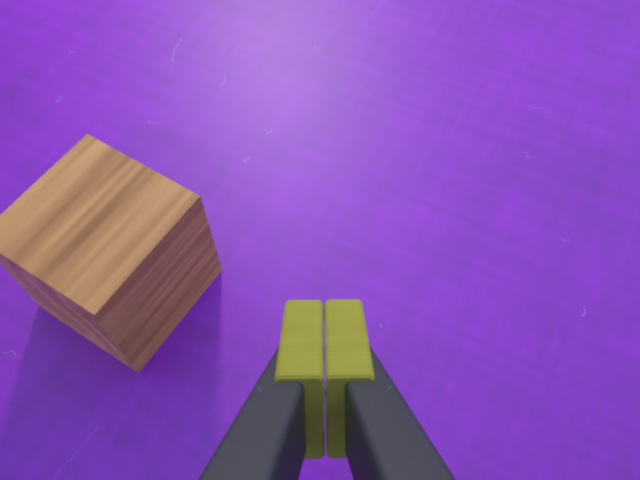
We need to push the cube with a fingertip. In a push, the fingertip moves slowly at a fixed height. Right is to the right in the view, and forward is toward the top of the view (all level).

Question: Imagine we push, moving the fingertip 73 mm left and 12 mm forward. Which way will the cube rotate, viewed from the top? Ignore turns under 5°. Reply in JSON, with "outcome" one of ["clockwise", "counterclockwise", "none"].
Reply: {"outcome": "clockwise"}

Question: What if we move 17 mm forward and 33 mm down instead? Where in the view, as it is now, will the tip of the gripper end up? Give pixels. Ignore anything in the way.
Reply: (324, 322)

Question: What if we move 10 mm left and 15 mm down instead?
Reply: (287, 356)
